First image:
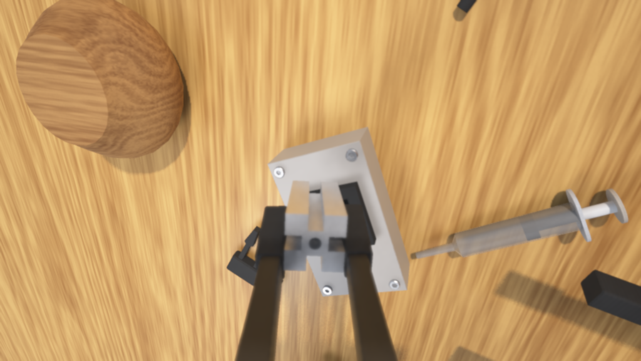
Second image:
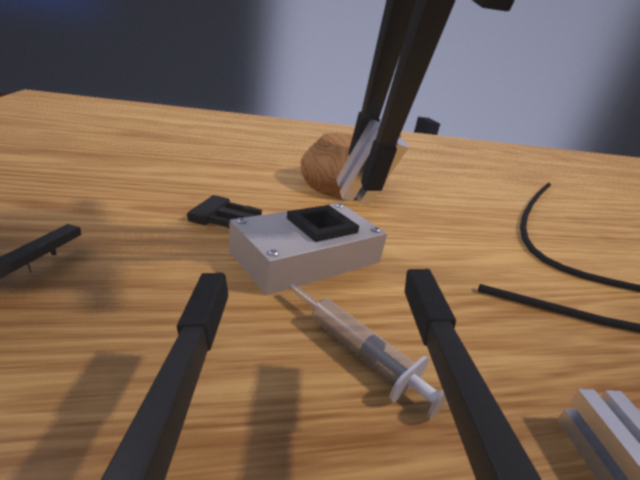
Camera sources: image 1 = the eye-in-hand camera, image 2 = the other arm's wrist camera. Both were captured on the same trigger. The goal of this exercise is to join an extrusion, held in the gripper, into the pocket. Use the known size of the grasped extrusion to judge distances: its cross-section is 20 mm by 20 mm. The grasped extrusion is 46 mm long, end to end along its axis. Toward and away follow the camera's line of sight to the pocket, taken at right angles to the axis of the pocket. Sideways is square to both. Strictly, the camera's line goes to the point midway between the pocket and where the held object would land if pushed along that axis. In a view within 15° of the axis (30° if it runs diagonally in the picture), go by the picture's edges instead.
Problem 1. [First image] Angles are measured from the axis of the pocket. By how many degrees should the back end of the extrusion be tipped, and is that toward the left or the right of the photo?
11°, toward the left.
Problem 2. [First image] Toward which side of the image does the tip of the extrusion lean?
Left
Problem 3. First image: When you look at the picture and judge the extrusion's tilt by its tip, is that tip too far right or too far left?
The tip is too far left.
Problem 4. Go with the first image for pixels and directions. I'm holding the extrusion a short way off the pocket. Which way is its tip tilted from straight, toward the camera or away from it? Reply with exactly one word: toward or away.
away
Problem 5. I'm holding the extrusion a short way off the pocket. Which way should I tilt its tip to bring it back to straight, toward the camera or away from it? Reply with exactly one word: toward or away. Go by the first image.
toward
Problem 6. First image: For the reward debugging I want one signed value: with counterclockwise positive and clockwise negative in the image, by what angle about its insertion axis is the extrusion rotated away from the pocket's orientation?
-21°
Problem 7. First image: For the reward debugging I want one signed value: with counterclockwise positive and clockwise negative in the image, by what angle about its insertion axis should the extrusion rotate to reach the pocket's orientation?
21°
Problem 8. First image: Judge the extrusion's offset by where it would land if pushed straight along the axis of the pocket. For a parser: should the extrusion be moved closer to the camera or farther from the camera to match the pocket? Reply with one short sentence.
It should be moved farther from the camera.
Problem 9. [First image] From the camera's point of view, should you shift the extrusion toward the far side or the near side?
The far side
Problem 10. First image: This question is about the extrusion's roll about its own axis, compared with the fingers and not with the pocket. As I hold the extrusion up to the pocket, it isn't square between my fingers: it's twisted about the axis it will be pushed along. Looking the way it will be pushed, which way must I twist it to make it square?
Counterclockwise
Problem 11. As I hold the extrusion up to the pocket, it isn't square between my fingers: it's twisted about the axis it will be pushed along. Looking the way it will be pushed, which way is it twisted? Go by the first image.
Clockwise
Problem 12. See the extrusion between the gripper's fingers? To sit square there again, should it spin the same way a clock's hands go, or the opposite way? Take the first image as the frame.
It should spin the opposite way to a clock's hands, by 4°.
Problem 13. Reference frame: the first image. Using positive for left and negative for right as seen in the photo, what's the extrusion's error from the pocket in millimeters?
+12.8 mm
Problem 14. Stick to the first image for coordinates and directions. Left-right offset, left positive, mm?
12.8 mm
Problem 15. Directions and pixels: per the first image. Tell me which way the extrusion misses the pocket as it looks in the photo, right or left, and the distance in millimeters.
Left, 12.8 millimeters
